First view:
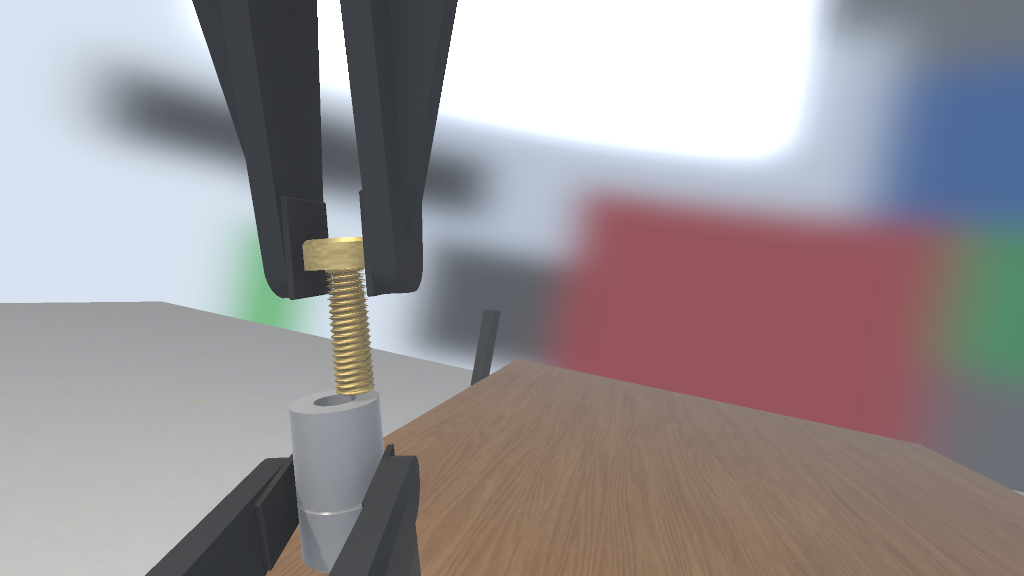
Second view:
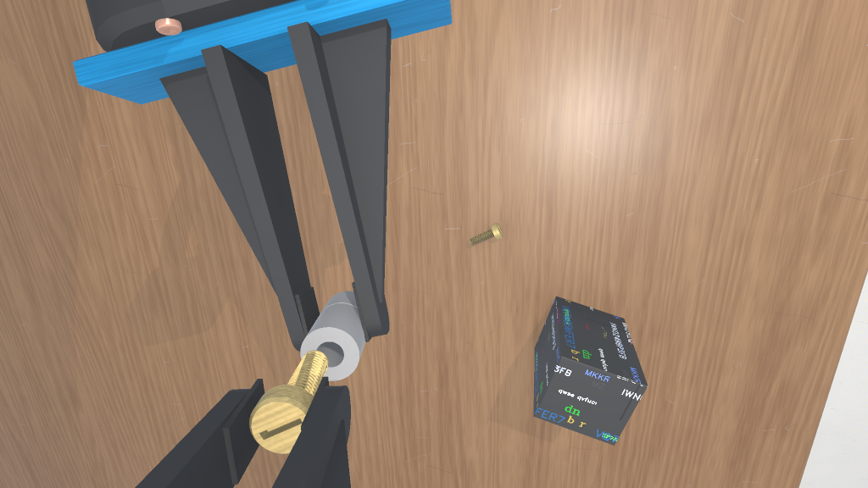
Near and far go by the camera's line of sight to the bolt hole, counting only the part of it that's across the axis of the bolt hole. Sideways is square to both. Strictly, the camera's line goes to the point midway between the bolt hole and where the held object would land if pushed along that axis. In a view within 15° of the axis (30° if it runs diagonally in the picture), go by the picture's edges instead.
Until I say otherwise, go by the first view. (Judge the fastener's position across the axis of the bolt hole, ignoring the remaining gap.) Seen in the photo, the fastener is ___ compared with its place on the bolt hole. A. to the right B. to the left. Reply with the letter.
A
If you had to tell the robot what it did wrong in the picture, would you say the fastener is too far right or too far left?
I'd say it's too far right.
